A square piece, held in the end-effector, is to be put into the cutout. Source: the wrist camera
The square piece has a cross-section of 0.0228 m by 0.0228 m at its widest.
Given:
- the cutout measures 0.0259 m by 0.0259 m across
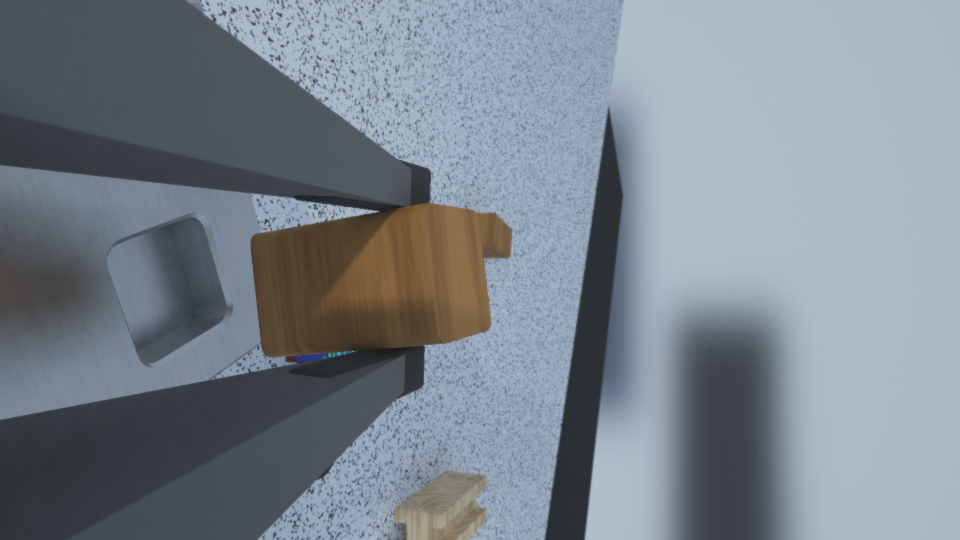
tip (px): (297, 292)
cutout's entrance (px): (176, 287)
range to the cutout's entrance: 14.8 cm
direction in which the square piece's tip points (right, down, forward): [-0.92, 0.12, 0.38]
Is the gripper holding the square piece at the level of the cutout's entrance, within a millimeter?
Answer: no
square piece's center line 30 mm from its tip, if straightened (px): (437, 293)
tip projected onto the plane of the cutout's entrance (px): (173, 291)
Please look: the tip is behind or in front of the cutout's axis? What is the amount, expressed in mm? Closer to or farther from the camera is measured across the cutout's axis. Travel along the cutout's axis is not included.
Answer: in front, 0.9 mm
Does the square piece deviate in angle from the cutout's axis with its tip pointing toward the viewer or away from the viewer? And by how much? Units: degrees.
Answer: away, 2 degrees
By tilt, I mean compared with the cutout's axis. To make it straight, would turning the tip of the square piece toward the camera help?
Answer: Yes
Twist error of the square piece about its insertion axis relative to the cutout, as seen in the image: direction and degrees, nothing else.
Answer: clockwise 20°
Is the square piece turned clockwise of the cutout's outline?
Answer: Yes.
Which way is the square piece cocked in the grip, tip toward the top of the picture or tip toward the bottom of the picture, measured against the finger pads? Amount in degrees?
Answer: down, 10 degrees
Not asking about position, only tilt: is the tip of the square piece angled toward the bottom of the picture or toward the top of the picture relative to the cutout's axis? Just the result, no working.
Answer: down
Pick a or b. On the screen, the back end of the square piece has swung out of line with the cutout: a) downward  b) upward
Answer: b
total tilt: 7 degrees
